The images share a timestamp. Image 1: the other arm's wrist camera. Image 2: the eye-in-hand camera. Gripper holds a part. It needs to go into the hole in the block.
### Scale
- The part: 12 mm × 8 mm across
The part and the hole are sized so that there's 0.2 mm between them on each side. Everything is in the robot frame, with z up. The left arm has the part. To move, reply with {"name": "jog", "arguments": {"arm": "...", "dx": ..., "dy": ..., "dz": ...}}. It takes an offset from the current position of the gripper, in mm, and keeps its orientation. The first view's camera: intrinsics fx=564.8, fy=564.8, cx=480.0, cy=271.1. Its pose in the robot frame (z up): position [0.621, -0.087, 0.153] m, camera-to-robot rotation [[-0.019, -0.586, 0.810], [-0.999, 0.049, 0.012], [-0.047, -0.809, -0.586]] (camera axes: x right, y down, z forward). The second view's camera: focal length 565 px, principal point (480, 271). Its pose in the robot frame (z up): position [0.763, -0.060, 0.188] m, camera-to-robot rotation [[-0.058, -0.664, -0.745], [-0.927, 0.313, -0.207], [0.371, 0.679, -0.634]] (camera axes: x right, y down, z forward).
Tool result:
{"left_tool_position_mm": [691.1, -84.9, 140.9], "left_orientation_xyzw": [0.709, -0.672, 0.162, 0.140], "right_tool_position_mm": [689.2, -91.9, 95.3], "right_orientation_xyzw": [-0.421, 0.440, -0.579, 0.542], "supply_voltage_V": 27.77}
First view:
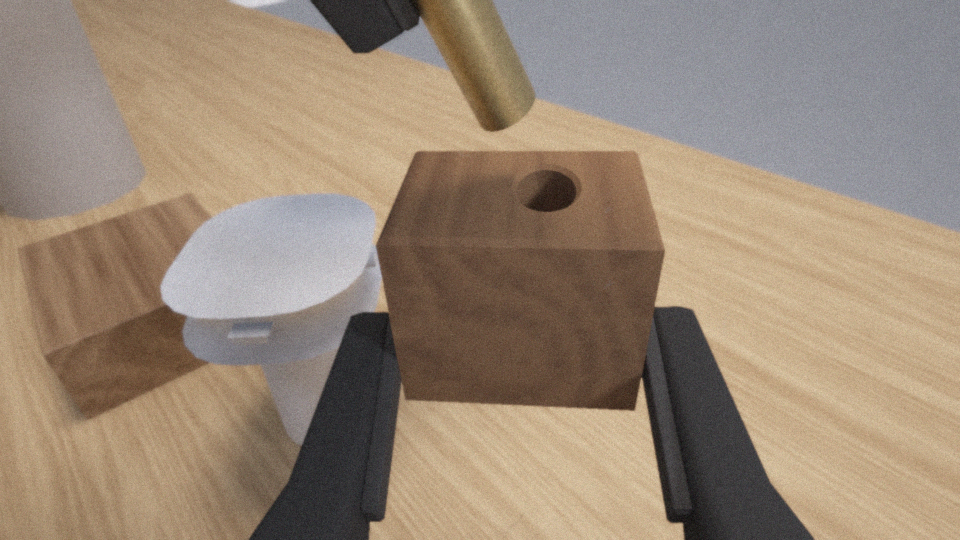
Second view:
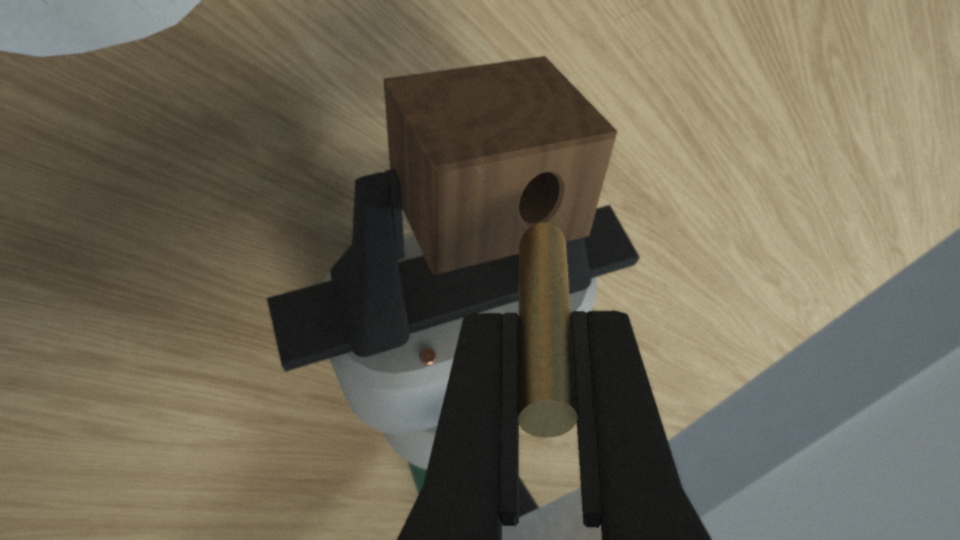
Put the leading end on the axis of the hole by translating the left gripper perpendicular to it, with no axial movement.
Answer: {"name": "jog", "arguments": {"arm": "left", "dx": -0.8, "dy": -5.3, "dz": 0.0}}
